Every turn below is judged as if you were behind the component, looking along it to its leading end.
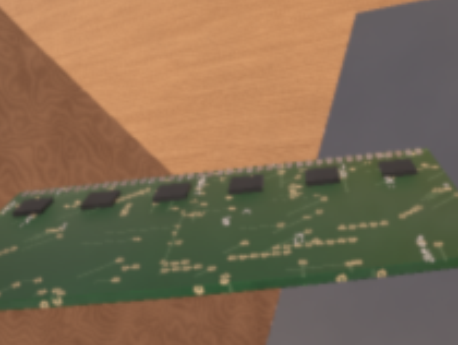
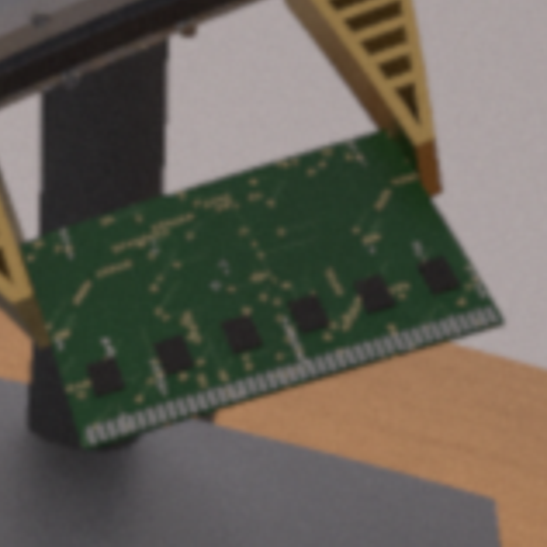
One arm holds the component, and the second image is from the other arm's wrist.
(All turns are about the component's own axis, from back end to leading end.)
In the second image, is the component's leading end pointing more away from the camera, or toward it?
Toward

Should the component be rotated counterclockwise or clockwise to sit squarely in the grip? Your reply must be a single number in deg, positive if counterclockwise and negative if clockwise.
-6
